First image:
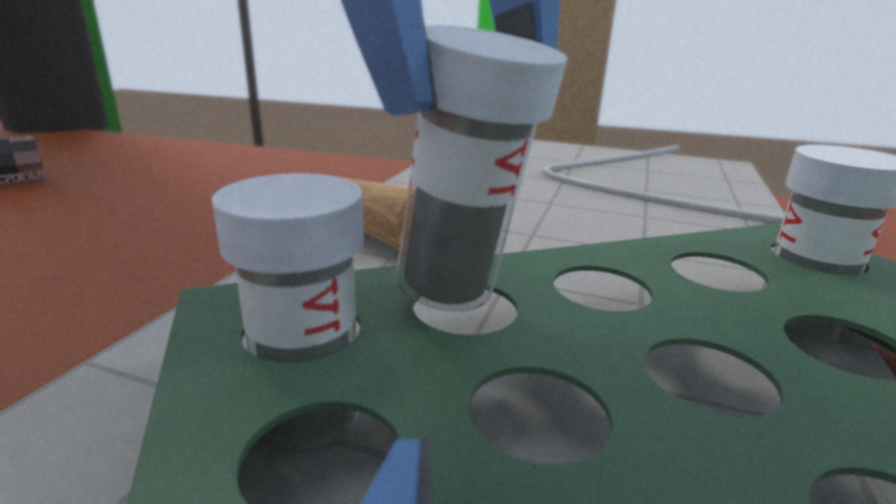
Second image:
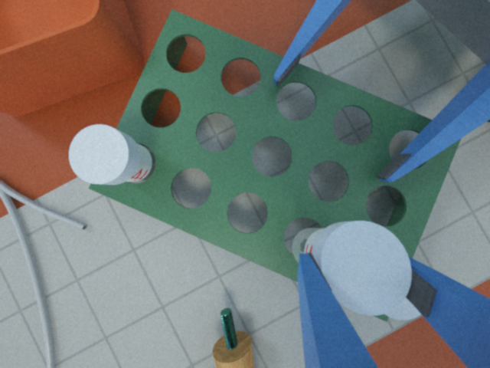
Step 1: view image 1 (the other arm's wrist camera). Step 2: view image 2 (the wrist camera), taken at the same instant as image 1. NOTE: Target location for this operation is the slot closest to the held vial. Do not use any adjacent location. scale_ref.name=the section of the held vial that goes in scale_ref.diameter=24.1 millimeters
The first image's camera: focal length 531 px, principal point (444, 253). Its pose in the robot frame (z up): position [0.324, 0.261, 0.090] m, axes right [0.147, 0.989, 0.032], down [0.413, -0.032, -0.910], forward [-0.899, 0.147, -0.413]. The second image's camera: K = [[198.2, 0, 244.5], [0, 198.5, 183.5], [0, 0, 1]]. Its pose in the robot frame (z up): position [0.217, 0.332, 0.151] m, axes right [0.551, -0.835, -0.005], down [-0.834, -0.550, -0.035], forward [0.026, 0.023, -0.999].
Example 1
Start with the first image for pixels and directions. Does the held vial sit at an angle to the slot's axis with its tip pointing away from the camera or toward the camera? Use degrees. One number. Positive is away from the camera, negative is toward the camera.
+7
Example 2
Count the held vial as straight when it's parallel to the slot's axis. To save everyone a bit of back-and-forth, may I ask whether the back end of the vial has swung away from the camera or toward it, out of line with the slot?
Toward
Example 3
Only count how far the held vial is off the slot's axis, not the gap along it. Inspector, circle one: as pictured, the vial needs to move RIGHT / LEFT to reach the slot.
Right
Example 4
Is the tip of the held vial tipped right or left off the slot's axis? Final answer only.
Left
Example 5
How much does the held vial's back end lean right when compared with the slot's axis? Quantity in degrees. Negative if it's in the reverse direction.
+8
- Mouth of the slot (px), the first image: (465, 305)
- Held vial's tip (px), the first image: (444, 284)
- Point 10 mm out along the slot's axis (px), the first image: (467, 269)
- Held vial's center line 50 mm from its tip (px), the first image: (485, 79)
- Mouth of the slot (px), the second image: (304, 238)
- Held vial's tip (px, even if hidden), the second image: (311, 248)
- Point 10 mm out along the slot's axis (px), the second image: (309, 242)
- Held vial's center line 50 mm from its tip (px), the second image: (354, 262)
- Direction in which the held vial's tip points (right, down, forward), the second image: [0.02, 0.22, 0.98]
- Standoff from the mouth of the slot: 0.0049 m
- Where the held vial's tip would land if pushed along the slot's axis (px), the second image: (309, 246)
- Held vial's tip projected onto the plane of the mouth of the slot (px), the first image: (443, 301)
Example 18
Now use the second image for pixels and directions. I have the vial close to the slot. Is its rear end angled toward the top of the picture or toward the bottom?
Top
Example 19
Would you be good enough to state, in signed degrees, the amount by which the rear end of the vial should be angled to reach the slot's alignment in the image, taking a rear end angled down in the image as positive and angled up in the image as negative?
+10°
